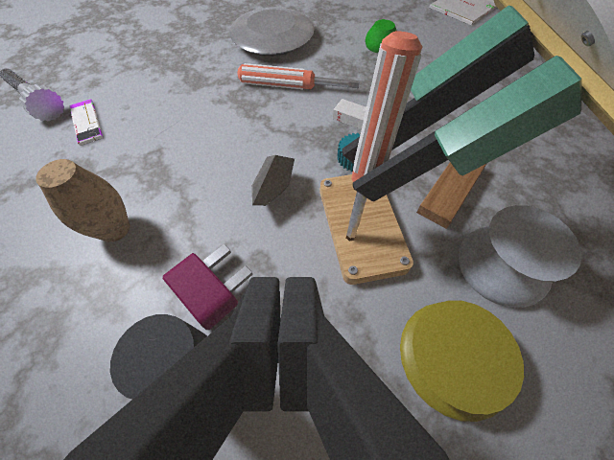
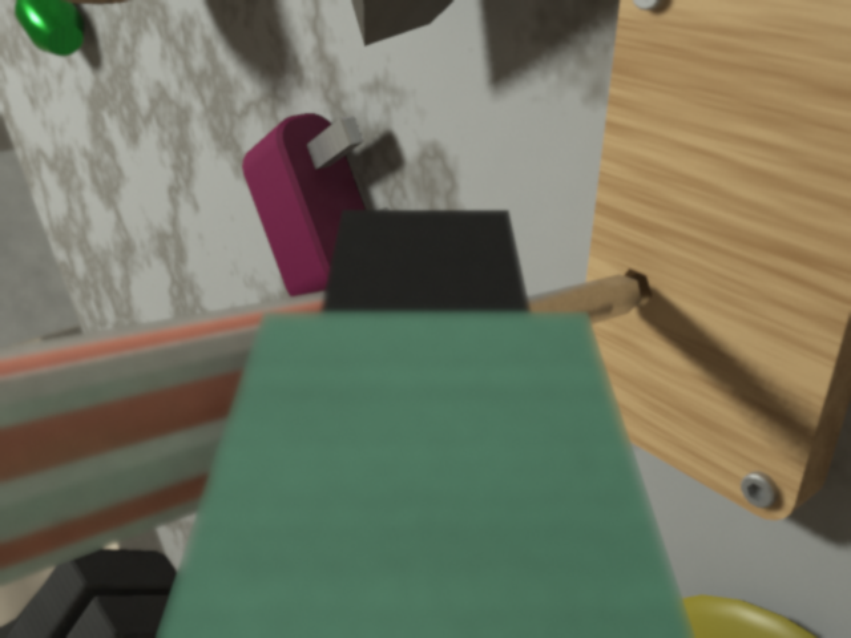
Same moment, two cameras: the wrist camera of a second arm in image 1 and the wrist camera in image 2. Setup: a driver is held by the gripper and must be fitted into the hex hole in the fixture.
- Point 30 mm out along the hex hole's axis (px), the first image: (356, 211)
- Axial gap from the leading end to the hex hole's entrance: 2.8 mm
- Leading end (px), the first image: (351, 234)
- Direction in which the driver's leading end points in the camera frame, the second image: [0.65, -0.15, 0.74]
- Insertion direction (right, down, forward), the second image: [0.76, -0.29, 0.58]
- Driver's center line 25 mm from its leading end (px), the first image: (358, 206)
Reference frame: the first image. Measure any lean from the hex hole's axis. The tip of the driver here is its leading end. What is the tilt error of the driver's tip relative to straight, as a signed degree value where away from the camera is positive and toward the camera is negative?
-14°
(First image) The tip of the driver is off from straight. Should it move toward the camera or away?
away
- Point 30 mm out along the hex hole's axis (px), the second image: (508, 343)
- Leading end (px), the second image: (624, 293)
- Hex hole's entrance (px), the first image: (350, 236)
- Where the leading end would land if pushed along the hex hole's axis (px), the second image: (635, 288)
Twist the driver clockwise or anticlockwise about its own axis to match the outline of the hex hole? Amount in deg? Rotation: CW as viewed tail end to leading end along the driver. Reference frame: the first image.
0°
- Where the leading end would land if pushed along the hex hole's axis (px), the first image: (350, 237)
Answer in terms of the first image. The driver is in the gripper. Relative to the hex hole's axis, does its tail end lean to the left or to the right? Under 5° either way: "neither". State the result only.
neither
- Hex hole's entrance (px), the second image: (635, 288)
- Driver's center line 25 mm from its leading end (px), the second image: (541, 316)
